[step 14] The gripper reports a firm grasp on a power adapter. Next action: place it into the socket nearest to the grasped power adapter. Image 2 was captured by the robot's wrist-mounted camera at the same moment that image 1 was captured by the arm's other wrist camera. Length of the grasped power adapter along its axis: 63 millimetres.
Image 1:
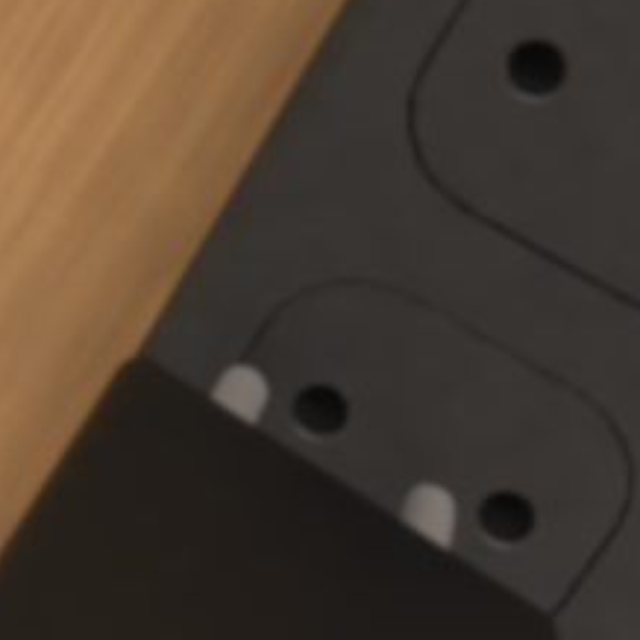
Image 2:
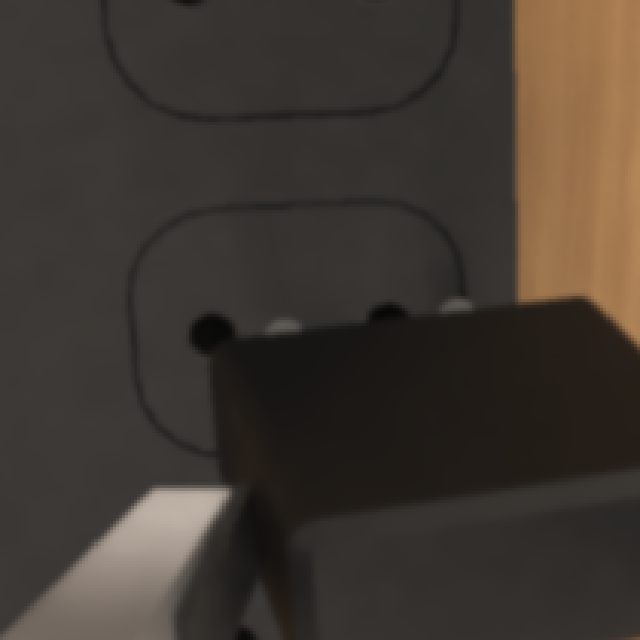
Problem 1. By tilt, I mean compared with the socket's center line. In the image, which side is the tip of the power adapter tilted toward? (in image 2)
Left
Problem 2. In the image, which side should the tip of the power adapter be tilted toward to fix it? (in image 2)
Right
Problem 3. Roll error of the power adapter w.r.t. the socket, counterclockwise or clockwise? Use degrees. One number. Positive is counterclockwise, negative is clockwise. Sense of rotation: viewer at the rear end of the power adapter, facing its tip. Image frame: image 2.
1
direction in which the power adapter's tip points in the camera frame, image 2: [-0.34, -0.34, 0.87]
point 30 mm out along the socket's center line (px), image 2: (321, 438)
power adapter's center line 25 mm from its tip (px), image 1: (284, 596)
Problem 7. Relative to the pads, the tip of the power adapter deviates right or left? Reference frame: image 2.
left
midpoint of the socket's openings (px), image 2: (301, 330)
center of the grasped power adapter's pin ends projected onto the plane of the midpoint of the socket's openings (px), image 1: (337, 432)
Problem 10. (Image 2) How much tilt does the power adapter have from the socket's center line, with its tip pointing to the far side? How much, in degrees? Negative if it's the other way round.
-1
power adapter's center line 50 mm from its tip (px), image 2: (499, 517)
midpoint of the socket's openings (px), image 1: (412, 466)
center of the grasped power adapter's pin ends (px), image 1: (336, 445)
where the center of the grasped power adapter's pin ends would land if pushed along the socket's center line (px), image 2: (368, 319)
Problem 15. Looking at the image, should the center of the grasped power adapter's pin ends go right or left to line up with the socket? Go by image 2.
left
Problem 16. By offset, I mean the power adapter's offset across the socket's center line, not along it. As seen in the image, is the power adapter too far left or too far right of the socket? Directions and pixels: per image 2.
Too far right
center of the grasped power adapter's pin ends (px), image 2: (370, 326)
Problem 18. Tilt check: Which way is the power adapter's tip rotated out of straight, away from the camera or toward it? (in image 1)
The tip is rotated 3° away from the camera.
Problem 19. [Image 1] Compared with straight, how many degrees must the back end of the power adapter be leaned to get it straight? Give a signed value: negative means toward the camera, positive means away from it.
+3°
